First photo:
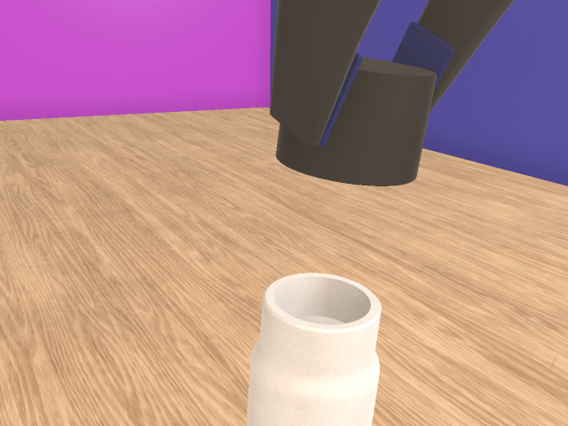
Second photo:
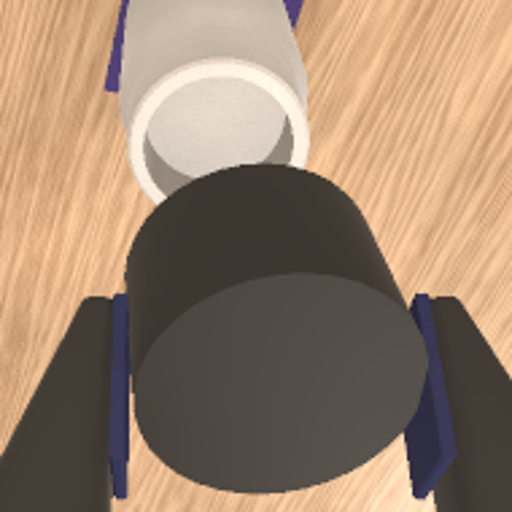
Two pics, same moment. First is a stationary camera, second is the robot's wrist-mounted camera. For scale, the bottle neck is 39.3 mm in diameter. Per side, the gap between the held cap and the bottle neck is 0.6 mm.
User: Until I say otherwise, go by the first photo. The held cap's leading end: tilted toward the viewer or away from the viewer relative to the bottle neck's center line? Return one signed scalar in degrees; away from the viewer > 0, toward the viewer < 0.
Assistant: -3.4
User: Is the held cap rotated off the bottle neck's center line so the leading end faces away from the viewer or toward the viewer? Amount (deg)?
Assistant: toward, 3.4°
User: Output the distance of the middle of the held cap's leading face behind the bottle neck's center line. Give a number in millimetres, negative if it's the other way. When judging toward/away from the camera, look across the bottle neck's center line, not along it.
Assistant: 2.0
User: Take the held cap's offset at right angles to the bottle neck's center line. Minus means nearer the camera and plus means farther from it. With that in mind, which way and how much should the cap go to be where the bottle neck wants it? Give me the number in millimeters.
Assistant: -2.0 mm
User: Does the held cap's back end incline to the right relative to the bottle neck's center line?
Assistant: yes
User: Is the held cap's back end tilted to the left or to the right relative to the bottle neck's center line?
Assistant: right
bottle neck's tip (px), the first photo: (322, 298)
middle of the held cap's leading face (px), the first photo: (345, 164)
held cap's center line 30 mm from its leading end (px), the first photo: (361, 66)
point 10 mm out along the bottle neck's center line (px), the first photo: (325, 271)
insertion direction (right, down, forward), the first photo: [-0.08, 0.93, 0.37]
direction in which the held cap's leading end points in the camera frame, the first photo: [-0.13, 0.94, 0.31]
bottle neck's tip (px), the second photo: (218, 148)
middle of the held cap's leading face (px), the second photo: (249, 275)
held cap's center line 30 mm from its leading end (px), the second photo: (279, 390)
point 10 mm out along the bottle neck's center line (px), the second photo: (220, 171)
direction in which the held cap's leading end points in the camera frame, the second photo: [-0.07, -0.64, 0.77]
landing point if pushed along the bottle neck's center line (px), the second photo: (232, 152)
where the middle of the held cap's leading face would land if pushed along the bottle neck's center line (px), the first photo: (330, 297)
